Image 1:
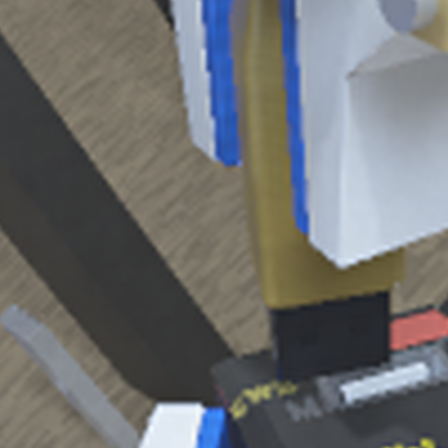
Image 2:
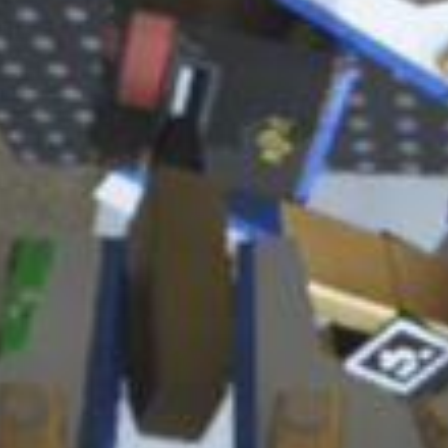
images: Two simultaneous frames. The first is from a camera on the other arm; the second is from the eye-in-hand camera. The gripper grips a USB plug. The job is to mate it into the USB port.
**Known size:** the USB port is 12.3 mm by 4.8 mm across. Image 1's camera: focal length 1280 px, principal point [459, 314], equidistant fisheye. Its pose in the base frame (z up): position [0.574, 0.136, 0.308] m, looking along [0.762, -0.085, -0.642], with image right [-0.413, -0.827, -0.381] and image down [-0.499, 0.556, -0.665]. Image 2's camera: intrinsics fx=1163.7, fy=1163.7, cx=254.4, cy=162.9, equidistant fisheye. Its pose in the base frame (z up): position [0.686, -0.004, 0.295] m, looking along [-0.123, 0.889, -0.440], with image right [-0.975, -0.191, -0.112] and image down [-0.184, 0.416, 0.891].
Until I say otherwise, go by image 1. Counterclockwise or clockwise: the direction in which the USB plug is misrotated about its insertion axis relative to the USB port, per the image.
clockwise

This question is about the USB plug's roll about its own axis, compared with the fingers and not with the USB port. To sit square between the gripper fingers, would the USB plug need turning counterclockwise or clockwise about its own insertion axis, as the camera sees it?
Counterclockwise

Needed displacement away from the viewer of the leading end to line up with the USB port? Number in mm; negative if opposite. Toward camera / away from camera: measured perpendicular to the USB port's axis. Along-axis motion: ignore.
0.9

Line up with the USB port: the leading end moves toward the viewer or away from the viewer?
Away
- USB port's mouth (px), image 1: [386, 375]
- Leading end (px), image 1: [331, 362]
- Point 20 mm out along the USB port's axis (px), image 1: [374, 211]
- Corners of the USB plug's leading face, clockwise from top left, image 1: [271, 358], [382, 338], [393, 365], [279, 386]
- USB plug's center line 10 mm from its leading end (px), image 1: [327, 286]
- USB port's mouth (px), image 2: [186, 101]
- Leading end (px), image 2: [171, 145]
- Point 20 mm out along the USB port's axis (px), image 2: [174, 201]
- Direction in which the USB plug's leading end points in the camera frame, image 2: [-0.08, -0.67, 0.74]
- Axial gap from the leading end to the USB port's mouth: 3.1 mm
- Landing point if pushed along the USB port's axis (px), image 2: [173, 131]
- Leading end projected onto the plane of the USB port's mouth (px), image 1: [334, 386]

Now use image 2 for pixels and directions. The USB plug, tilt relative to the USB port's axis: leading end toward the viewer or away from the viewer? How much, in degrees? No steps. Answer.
0°

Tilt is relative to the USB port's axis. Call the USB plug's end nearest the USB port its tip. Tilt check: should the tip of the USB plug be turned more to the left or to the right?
right
